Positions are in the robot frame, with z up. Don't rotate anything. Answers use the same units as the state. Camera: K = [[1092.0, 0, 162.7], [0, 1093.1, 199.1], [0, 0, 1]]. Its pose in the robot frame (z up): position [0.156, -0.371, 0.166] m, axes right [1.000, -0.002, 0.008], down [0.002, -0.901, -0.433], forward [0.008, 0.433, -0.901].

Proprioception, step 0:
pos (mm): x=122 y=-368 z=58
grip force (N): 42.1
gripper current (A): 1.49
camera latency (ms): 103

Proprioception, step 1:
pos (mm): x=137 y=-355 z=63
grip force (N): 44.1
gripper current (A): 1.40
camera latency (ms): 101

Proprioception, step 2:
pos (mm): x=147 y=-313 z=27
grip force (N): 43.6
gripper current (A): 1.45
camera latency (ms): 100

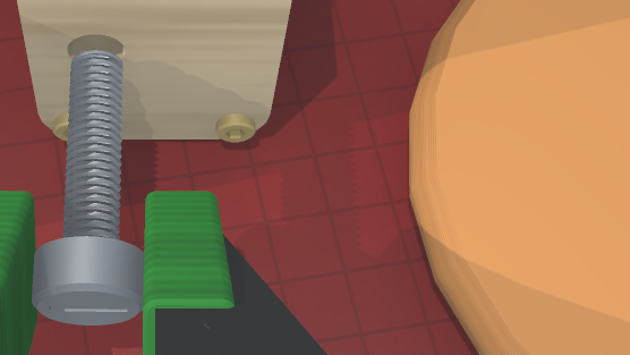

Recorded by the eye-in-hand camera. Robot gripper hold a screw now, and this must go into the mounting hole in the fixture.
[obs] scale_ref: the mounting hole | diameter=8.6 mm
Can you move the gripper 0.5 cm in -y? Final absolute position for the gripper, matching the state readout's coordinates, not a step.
x=147 y=-318 z=27

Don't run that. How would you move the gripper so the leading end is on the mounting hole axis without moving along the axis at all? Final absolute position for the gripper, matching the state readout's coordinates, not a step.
x=147 y=-313 z=27

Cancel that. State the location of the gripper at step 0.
x=122 y=-368 z=58
